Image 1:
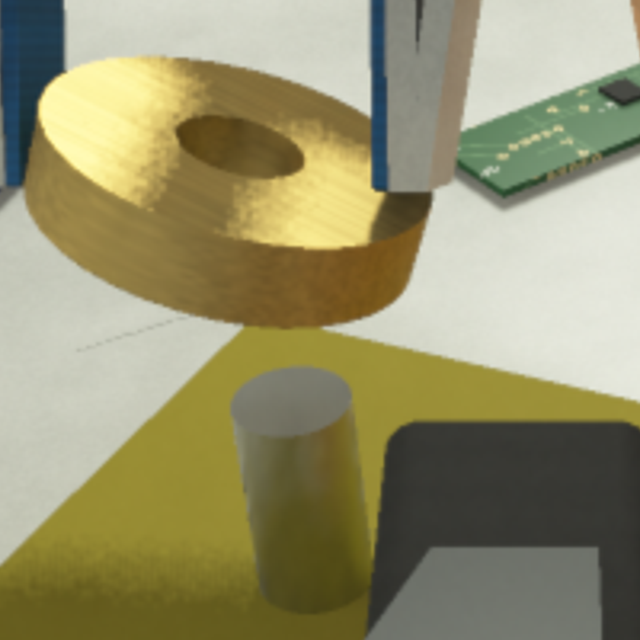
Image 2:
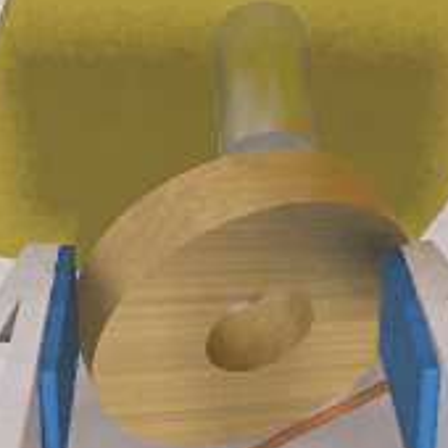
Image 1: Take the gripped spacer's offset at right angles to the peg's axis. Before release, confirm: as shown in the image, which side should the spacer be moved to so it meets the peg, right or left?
Right

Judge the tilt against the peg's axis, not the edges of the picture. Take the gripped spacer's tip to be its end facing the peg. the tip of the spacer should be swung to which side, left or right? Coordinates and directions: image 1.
right

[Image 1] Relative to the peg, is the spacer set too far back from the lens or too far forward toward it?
Too far back from the lens, 5.3 mm.

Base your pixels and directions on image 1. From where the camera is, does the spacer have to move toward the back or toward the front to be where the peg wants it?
front

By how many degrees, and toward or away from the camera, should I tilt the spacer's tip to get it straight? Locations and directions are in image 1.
2 degrees, away from the camera.

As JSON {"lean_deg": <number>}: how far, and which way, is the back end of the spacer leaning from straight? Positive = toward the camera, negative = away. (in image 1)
{"lean_deg": -2}

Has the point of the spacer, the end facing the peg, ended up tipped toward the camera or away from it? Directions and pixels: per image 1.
Toward the camera
